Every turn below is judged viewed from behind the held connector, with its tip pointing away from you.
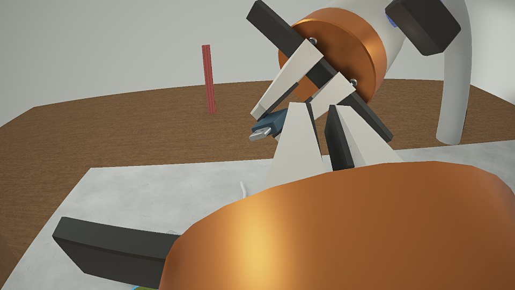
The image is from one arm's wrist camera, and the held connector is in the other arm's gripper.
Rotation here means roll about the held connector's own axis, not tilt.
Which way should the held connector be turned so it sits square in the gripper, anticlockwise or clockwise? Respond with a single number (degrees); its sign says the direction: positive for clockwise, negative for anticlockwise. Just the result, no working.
+24
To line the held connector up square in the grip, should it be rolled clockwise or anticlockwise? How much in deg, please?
24° clockwise
